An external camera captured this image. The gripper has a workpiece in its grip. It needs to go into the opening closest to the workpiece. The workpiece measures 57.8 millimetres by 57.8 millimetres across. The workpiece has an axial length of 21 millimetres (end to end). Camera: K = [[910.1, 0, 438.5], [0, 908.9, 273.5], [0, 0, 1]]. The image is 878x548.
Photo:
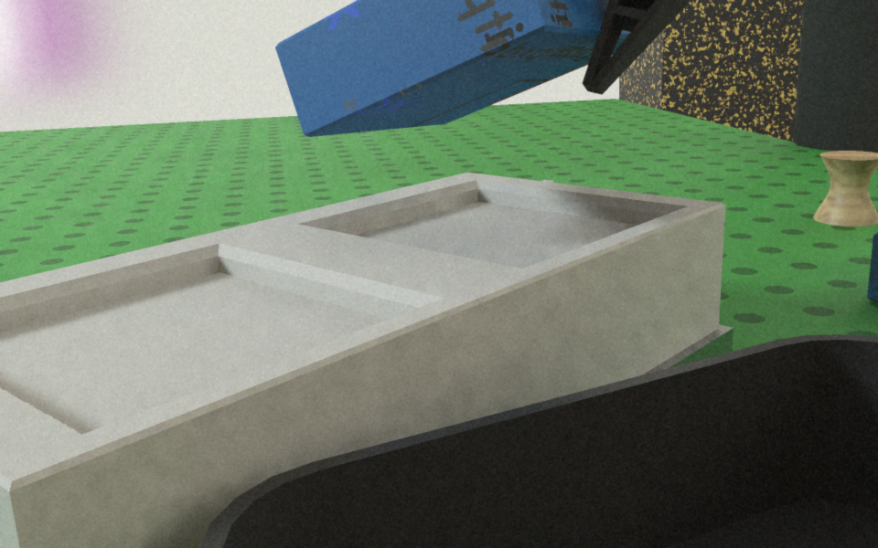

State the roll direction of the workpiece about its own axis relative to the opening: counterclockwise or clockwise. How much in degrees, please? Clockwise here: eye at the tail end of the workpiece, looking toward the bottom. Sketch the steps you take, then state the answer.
Across its bottom, its midline runs from (385, 129) to (602, 36)
Matched to the opening, that would run from (401, 127) to (588, 36)
So it's rolled about 12° counterclockwise
=> counterclockwise, 12 degrees
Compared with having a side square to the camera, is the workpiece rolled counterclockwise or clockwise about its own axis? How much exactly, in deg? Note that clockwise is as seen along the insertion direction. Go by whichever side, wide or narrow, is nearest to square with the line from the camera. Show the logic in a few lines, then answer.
Across its bottom, its midline runs from (385, 129) to (602, 36)
Square to the camera, that would run from (363, 128) to (610, 43)
So it's rolled about 26° clockwise
=> clockwise, 26 degrees
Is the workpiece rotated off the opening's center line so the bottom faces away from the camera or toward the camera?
toward
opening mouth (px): (494, 215)
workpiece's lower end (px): (485, 86)
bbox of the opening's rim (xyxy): [310, 181, 676, 264]
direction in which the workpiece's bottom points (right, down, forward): [0.31, 0.95, 0.02]
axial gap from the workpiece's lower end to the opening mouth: 29.0 mm
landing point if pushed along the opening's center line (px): (487, 217)
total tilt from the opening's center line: 22 degrees
